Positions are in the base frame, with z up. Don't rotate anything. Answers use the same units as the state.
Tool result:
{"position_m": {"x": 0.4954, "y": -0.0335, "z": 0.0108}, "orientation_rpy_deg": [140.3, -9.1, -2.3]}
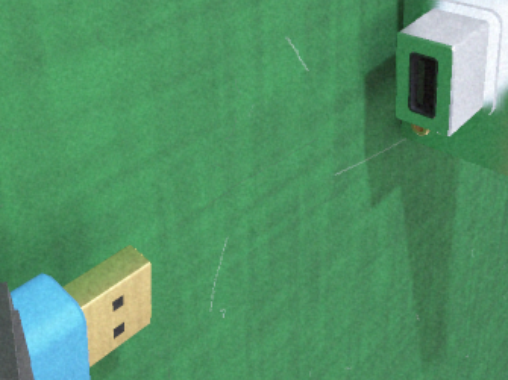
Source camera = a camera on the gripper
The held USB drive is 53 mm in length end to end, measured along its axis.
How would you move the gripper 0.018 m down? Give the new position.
{"x": 0.4954, "y": -0.0335, "z": -0.0072}
